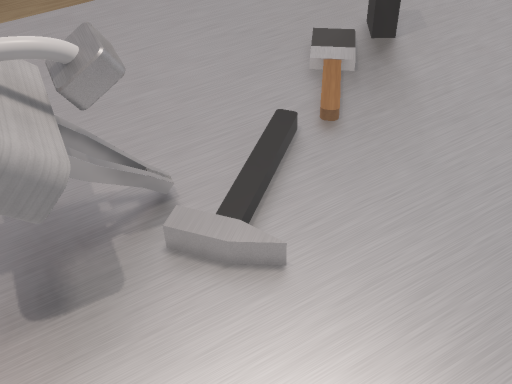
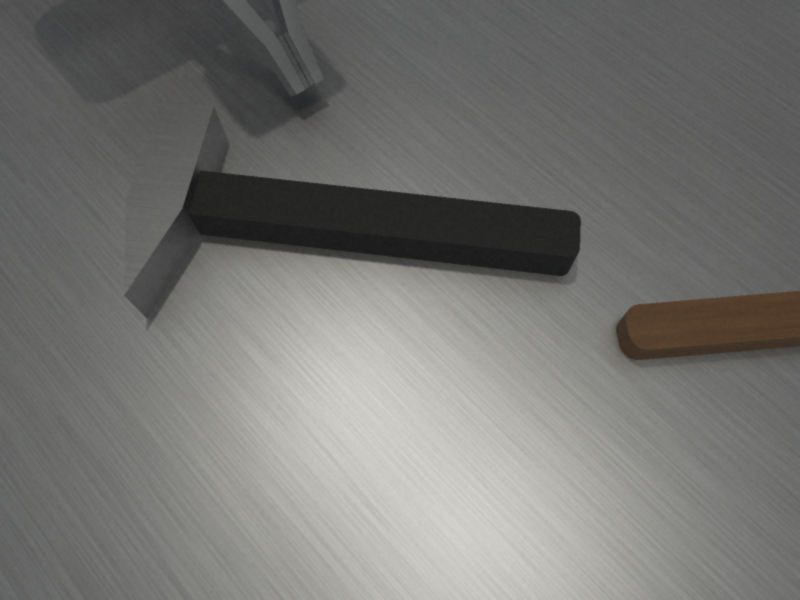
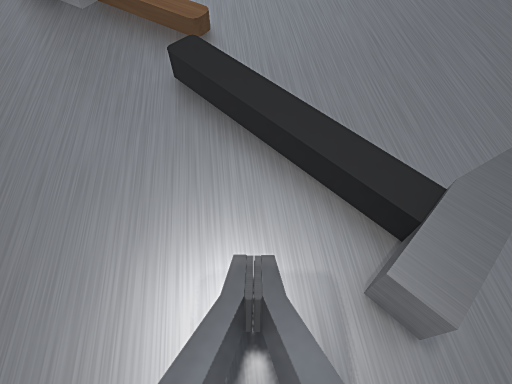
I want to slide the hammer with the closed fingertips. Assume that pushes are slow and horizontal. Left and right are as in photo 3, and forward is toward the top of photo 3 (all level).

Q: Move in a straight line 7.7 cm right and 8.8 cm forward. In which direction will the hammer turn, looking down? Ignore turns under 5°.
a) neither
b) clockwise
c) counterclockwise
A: b
